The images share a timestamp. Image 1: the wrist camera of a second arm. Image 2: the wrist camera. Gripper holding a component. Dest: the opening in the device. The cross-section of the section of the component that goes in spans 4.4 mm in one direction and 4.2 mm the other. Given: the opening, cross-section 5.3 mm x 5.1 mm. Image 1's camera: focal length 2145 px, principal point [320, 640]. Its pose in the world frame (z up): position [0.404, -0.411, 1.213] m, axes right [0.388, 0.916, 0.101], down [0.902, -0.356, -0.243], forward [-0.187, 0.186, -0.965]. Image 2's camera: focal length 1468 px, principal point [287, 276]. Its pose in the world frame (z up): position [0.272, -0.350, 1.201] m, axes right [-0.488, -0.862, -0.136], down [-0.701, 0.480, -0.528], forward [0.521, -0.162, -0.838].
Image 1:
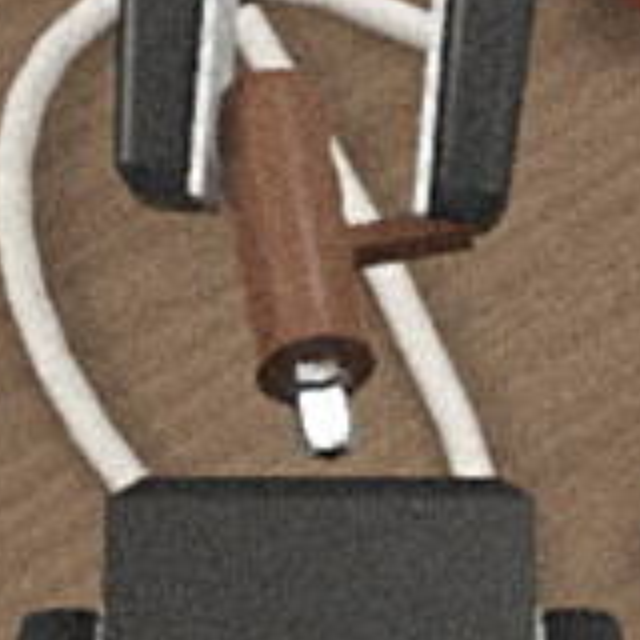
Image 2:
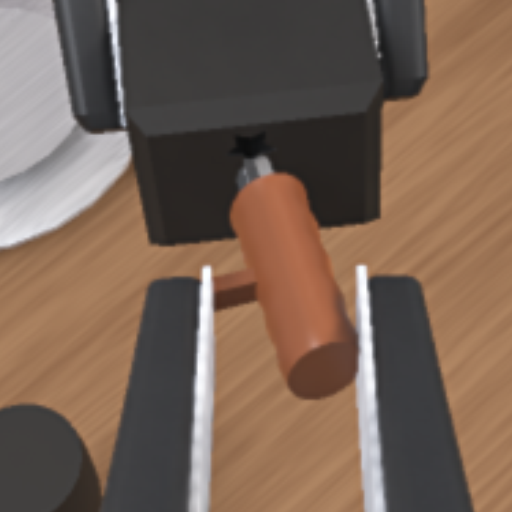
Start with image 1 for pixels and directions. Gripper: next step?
Swing the component's back end 10° right and 3° to the near side, pivoting on its leading end. Roll it 2° counterclockwise, as seen from its back end. Then guide it straight in.
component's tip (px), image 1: [331, 453]
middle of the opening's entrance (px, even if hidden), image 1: [332, 491]
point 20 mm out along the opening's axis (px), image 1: [331, 217]
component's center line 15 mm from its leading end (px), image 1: [294, 254]
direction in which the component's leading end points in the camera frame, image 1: [0.17, 0.95, -0.26]
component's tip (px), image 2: [253, 164]
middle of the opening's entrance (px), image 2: [250, 147]
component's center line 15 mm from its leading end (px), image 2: [292, 277]
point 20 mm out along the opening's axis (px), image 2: [269, 298]
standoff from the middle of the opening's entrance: 0.003 m
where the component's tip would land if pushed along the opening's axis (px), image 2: [251, 145]
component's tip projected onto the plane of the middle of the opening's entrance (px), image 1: [331, 490]
